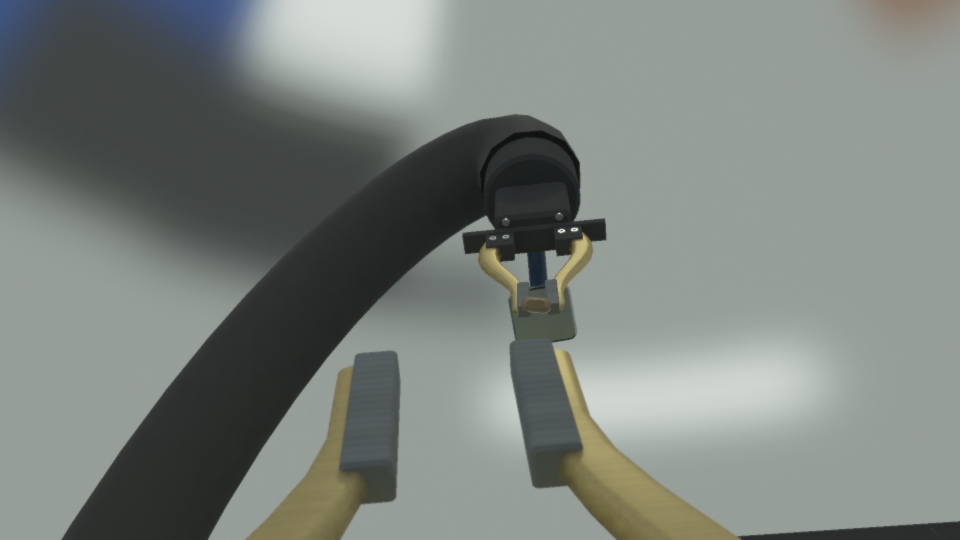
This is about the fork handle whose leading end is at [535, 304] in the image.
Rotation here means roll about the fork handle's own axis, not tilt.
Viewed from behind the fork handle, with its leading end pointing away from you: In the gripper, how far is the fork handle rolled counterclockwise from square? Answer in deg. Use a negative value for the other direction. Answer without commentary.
+9
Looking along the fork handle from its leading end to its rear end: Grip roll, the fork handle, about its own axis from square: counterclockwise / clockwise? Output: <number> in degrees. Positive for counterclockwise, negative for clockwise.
-9
